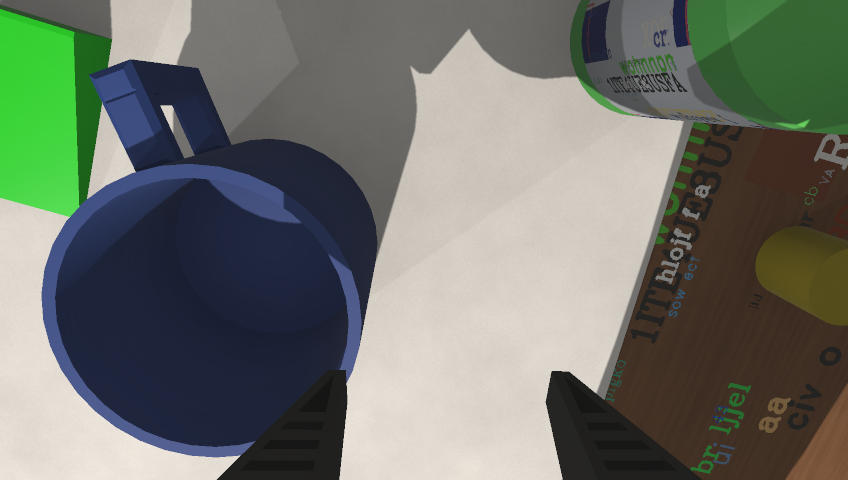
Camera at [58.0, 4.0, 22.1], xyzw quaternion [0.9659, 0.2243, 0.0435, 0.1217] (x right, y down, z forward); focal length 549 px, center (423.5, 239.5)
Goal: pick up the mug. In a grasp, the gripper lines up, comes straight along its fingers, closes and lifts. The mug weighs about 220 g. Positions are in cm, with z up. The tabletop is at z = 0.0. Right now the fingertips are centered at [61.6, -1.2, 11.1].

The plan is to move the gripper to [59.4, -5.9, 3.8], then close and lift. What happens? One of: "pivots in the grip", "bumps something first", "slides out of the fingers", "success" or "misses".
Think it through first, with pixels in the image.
Open fingertips: [259, 363] and [384, 364]
Their height above the table: 3.8 cm
Way in: a finger hits the mug at [217, 455].
Answer: bumps something first
